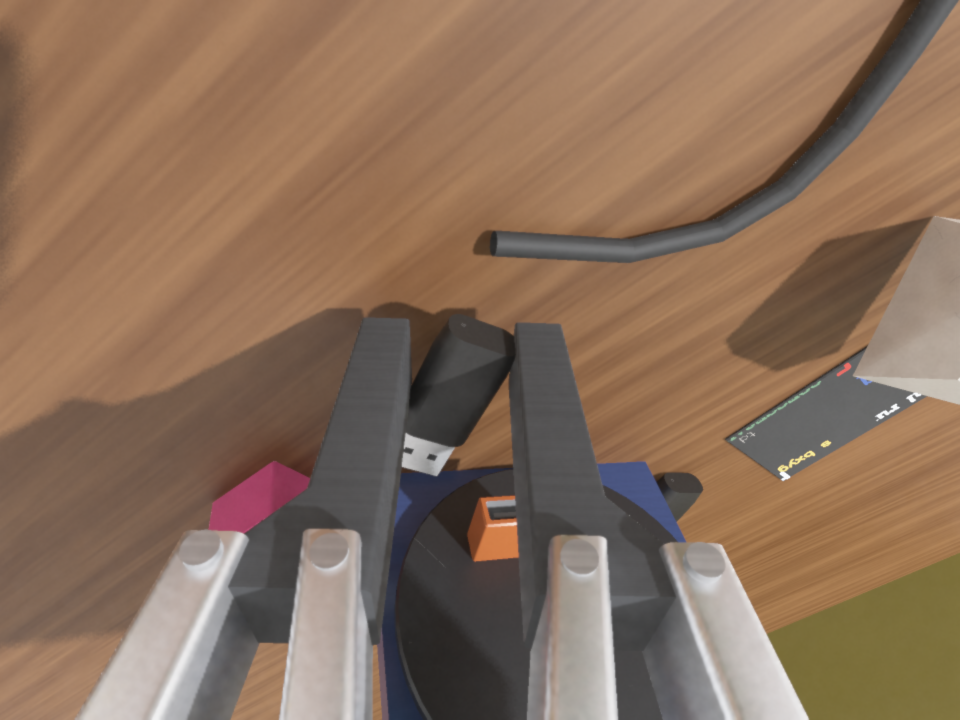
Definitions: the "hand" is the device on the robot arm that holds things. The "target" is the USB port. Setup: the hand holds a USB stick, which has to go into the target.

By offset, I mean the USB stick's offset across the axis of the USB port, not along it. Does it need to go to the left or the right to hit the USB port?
right
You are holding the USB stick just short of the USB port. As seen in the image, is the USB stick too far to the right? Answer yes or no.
No
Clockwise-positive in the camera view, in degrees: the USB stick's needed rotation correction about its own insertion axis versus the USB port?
-12°
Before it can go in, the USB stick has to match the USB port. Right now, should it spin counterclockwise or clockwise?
counterclockwise
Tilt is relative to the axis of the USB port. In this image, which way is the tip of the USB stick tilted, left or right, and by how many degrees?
Left, 12 degrees
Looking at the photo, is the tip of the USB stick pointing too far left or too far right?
It's pointing too far left.
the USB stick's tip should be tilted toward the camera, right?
no
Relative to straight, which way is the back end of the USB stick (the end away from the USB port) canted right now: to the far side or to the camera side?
Far side
